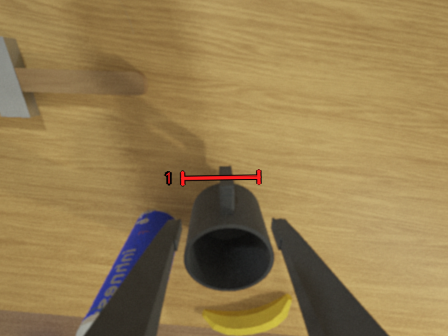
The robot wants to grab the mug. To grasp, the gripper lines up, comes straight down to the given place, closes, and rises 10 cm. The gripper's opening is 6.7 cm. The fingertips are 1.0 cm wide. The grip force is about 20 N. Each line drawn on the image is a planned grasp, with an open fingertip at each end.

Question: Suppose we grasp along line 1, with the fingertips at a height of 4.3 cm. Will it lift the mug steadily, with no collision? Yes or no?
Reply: Yes
